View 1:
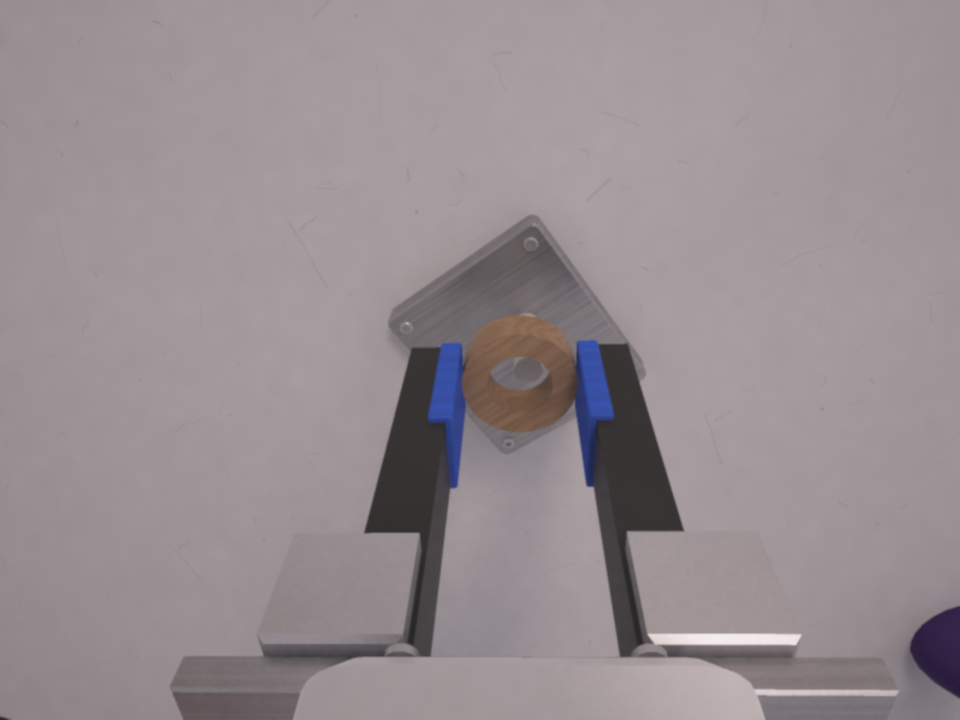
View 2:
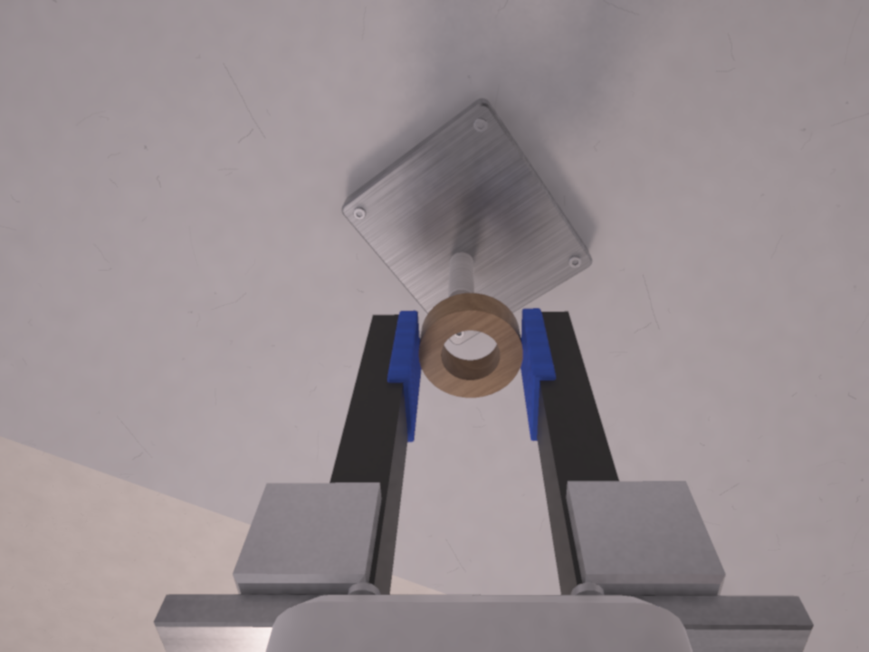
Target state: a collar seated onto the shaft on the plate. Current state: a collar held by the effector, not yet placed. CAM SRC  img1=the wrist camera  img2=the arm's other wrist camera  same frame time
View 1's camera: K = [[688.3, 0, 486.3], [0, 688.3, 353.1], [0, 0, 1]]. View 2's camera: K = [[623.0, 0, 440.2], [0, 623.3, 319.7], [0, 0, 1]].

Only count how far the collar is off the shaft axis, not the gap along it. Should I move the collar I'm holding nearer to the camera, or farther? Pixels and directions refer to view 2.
I should move it nearer.
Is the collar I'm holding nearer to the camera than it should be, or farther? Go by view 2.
It's farther than it should be.
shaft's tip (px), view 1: (528, 370)
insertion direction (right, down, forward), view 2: [0.03, -0.50, 0.87]
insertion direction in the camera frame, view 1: [0.03, -0.50, 0.87]
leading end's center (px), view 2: (470, 336)
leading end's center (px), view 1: (519, 363)
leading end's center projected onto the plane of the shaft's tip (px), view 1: (519, 348)
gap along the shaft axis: 9 mm
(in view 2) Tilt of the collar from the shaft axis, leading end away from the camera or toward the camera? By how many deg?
0°
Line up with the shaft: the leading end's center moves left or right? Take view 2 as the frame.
left
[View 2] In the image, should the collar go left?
Yes
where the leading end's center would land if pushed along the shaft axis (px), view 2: (469, 321)
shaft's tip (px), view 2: (461, 301)
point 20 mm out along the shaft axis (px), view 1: (529, 408)
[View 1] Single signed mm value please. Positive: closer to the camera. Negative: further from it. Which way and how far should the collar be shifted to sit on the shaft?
-8
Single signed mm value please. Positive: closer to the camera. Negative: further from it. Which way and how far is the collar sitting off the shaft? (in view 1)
8
